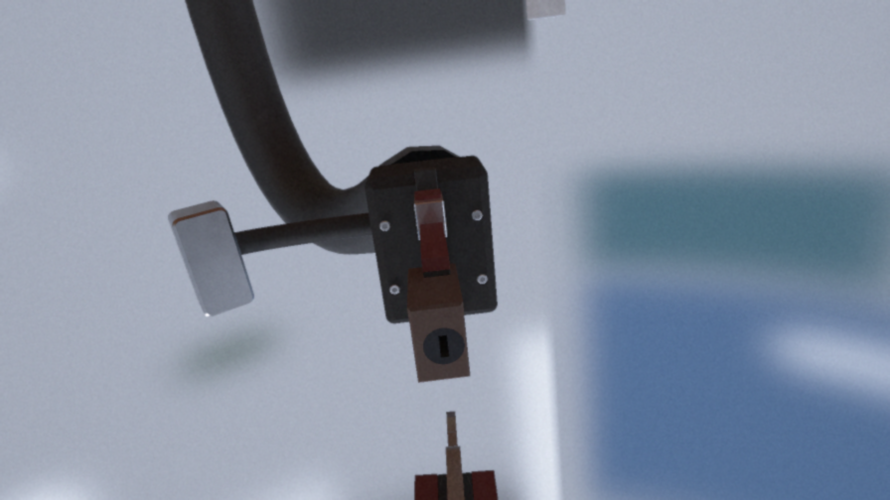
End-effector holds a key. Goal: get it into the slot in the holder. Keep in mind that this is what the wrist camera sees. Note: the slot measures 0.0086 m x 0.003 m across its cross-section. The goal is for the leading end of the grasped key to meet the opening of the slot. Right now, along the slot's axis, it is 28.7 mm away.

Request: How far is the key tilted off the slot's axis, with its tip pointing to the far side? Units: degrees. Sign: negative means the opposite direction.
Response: -9

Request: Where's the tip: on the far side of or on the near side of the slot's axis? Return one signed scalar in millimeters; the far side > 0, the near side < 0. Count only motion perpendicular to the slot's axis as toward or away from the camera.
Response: 5.2

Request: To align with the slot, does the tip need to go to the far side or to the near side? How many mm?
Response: Near side, 5.2 mm
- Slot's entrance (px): x=443, y=346
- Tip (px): x=450, y=414
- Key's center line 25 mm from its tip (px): x=455, y=492
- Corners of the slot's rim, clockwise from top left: x=438, y=335, x=447, y=334, x=449, y=356, x=440, y=357
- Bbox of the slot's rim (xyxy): [438, 334, 449, 357]
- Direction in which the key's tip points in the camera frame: [-0.04, -0.49, 0.87]
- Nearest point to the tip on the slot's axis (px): x=449, y=399
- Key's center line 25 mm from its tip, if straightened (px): x=457, y=481
